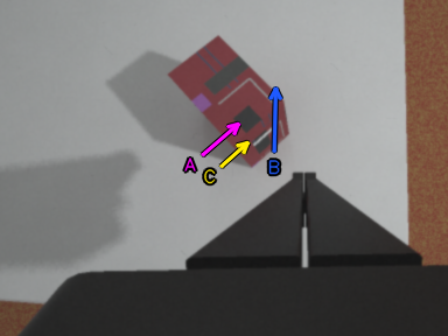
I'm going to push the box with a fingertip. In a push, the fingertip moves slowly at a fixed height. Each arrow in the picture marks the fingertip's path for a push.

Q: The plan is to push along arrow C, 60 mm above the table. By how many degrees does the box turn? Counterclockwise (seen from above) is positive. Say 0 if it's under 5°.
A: 17
